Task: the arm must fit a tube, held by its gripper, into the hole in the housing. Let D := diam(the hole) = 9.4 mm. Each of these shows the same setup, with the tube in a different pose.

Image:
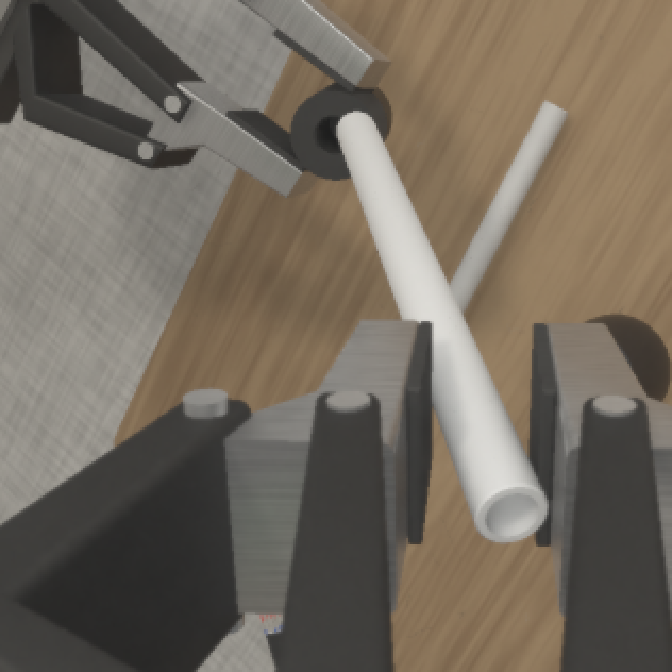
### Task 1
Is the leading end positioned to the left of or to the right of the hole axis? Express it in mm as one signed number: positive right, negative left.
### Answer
9.8
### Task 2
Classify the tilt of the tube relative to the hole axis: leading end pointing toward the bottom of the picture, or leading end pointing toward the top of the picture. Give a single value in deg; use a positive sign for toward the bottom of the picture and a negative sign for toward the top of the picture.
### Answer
-12
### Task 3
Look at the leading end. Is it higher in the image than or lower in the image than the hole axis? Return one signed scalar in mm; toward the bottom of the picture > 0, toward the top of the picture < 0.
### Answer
-5.2
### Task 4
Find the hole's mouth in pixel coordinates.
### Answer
(333, 136)
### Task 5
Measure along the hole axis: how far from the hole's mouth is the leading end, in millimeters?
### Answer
Can't tell exactly from nearly end-on: roughly 24 to 52 mm. A look from the side would help.

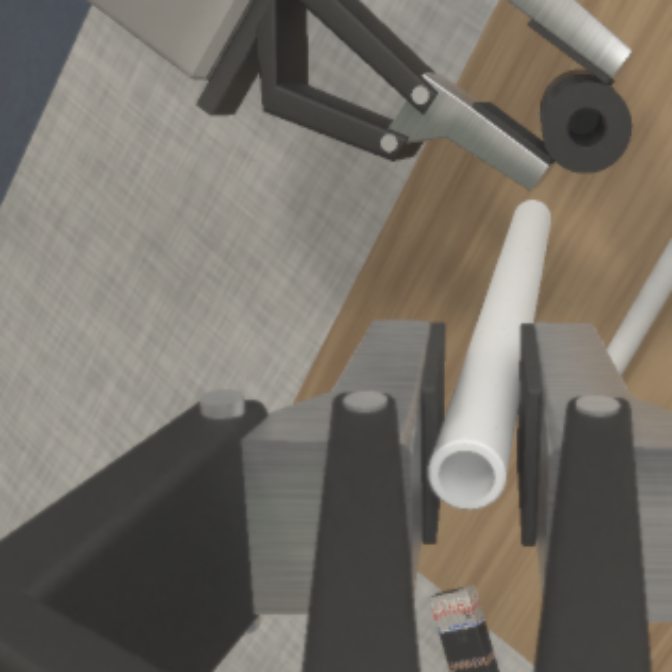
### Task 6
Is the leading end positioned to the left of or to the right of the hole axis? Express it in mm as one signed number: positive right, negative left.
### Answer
-13.7
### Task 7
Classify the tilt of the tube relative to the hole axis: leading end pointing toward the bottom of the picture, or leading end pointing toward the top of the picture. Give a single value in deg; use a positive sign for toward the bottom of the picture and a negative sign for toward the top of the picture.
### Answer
0
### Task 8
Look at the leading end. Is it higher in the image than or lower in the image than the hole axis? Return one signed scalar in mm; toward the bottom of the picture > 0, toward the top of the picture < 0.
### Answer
18.7
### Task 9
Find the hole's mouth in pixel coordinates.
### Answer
(586, 128)
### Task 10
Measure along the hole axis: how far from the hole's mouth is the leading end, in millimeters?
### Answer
Can't tell exactly from nearly end-on: roughly 15 to 43 mm. A look from the side would help.

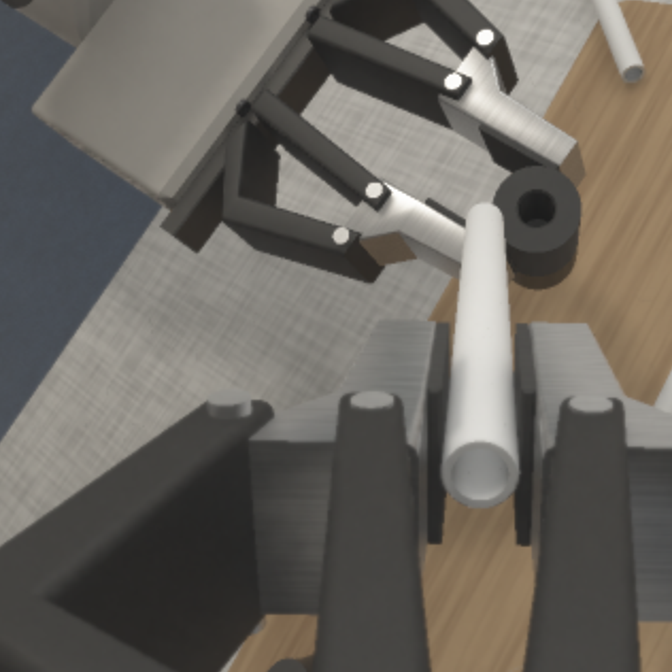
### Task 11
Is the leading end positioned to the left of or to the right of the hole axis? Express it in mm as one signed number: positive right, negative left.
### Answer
-13.2
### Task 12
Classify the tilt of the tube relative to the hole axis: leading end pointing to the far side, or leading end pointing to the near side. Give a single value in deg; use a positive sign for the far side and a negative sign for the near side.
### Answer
29
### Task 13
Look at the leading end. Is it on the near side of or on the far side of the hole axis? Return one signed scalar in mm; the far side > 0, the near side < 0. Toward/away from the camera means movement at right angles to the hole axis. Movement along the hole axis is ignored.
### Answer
-5.5
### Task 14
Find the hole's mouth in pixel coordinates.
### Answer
(536, 208)
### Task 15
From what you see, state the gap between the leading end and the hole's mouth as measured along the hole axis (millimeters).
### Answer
12.6 mm

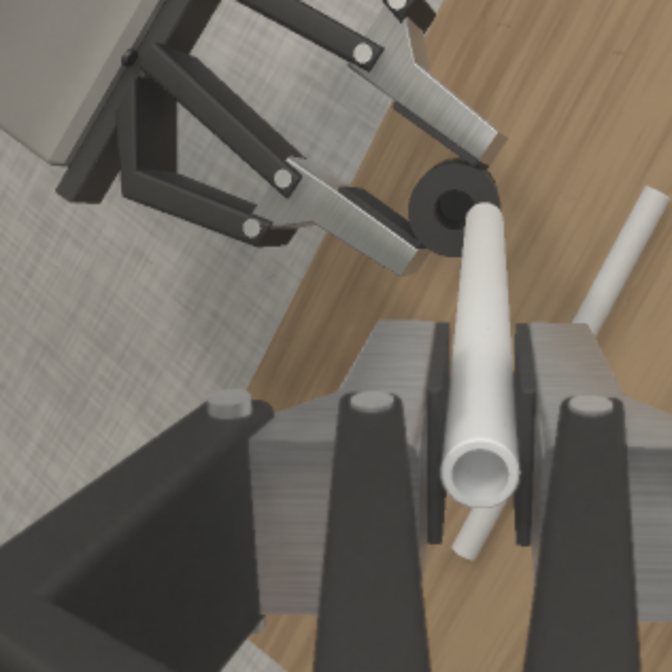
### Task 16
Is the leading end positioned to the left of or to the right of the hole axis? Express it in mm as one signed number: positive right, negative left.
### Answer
7.4
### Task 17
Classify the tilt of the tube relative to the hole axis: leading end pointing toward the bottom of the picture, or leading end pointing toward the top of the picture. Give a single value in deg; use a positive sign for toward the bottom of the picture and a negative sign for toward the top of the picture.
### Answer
-7
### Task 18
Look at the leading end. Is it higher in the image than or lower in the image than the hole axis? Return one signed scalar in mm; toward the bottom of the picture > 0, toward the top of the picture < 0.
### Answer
2.2
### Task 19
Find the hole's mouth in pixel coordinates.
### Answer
(454, 211)
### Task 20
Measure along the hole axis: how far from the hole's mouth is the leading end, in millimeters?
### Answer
Can't tell exactly from nearly end-on: roughly 0 to 24 mm. A look from the side would help.

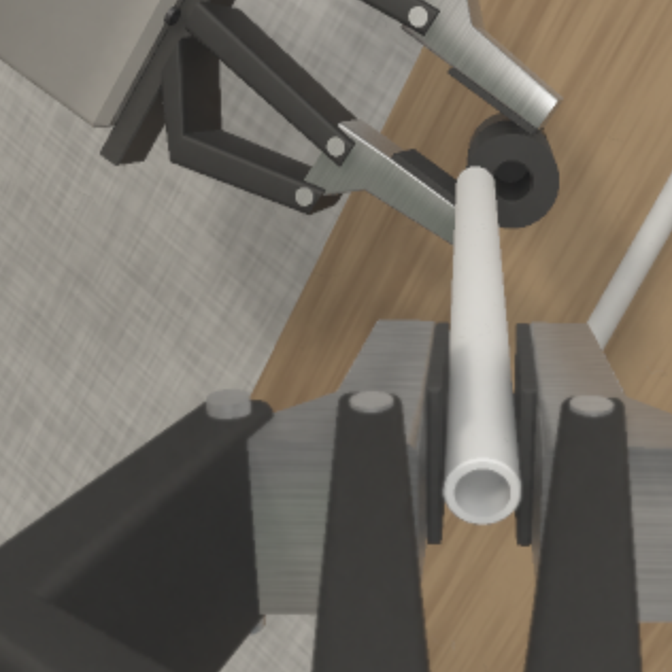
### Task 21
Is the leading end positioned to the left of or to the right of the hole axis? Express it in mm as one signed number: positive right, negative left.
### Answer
-8.8
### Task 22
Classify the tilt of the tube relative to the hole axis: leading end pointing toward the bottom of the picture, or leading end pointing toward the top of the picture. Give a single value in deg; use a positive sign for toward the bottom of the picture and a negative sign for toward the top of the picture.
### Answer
-4
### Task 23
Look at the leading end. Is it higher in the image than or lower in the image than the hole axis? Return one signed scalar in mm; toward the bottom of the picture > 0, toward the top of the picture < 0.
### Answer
0.4
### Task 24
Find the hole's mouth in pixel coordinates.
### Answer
(512, 182)
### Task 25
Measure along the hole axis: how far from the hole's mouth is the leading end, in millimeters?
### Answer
Can't tell exactly from nearly end-on: roughly 0 to 22 mm. A look from the side would help.

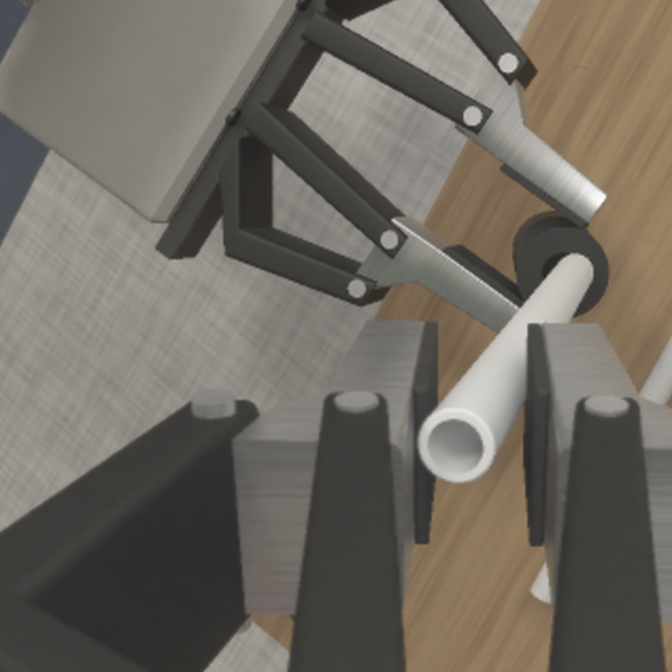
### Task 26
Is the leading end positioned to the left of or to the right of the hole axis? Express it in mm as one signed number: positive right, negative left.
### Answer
2.9
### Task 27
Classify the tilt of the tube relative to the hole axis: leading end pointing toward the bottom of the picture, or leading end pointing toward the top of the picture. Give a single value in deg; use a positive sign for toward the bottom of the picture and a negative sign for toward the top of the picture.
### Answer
0
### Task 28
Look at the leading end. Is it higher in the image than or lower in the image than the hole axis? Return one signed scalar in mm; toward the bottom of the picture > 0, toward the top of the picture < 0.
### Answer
-0.4
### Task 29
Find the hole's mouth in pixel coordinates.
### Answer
(562, 273)
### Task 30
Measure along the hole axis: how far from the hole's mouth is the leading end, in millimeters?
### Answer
Can't tell exactly from nearly end-on: roughly 0 to 21 mm. A look from the side would help.

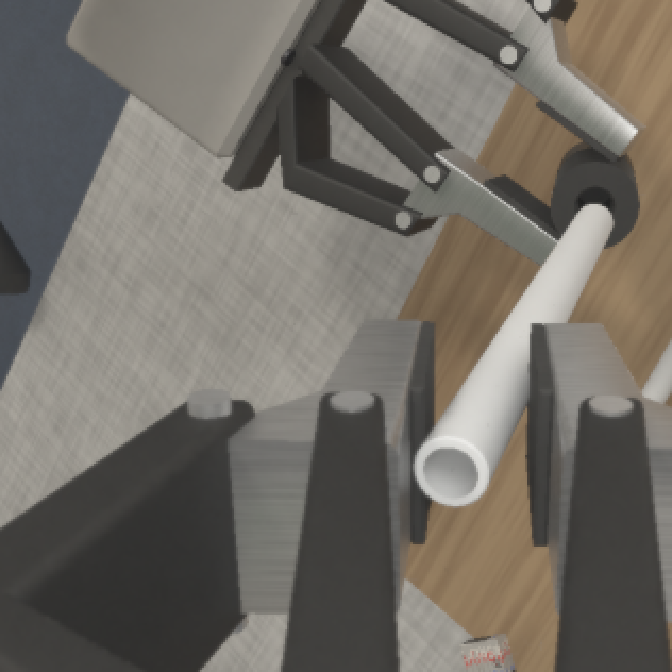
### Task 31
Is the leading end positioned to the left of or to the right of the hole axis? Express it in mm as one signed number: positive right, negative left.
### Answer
0.0
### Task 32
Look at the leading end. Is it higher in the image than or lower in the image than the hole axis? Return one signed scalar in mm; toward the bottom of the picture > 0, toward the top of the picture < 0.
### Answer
0.0
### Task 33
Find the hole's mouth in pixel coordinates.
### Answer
(594, 206)
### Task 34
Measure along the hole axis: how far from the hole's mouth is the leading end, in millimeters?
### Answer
Can't tell exactly from nearly end-on: roughly 13 to 41 mm. A look from the side would help.
